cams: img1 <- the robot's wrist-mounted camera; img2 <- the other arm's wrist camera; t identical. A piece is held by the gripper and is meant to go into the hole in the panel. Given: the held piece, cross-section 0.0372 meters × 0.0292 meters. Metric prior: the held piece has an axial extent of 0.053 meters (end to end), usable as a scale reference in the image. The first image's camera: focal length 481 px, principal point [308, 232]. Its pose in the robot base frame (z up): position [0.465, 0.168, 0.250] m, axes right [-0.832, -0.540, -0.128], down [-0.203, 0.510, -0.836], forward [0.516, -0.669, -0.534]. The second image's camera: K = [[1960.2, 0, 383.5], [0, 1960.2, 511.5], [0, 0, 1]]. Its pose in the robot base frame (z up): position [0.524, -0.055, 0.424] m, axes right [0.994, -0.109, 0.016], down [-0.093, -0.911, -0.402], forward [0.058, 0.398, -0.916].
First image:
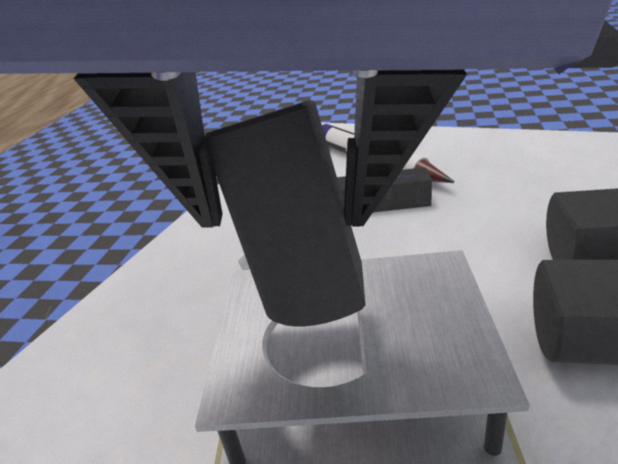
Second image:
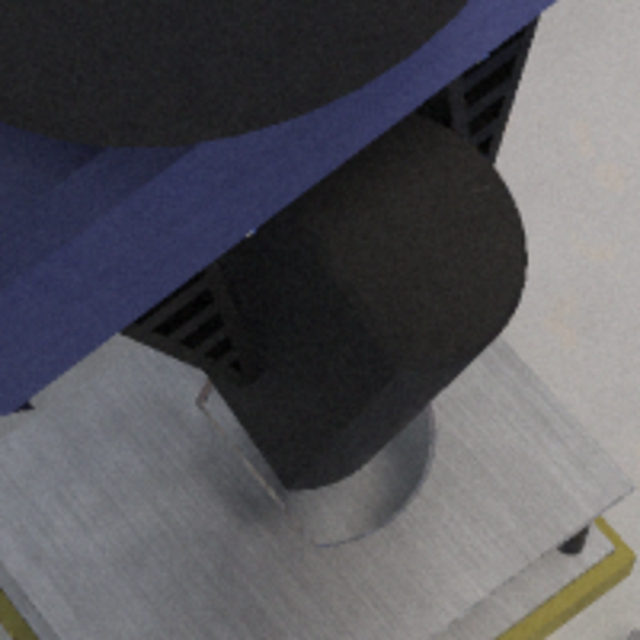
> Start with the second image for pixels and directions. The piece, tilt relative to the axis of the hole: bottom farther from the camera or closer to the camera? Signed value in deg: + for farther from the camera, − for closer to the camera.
8

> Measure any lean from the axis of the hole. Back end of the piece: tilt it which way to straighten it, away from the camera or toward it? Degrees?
Away from the camera, 8°

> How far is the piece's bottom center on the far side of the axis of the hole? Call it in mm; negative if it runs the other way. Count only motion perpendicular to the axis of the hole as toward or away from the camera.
1

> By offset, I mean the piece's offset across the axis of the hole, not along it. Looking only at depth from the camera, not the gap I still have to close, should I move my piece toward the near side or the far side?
Toward the near side.

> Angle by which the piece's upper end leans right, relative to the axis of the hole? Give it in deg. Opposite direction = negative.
18

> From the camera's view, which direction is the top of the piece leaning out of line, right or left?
Right
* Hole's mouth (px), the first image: [324, 335]
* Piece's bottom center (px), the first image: [328, 294]
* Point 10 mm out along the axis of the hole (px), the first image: [321, 312]
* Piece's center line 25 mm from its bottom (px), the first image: [302, 212]
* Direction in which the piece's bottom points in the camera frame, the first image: [0.29, 0.92, 0.26]
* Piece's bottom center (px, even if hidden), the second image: [281, 375]
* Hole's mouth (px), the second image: [312, 433]
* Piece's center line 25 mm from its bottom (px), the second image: [330, 313]
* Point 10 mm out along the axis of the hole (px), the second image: [311, 405]
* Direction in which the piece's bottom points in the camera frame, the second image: [-0.32, 0.28, 0.90]
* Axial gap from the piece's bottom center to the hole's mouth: 19 mm
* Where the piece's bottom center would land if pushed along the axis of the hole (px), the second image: [285, 431]
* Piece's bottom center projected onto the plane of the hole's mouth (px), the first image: [335, 342]

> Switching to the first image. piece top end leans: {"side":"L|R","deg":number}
{"side":"L","deg":9}

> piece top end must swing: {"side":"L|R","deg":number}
{"side":"R","deg":9}
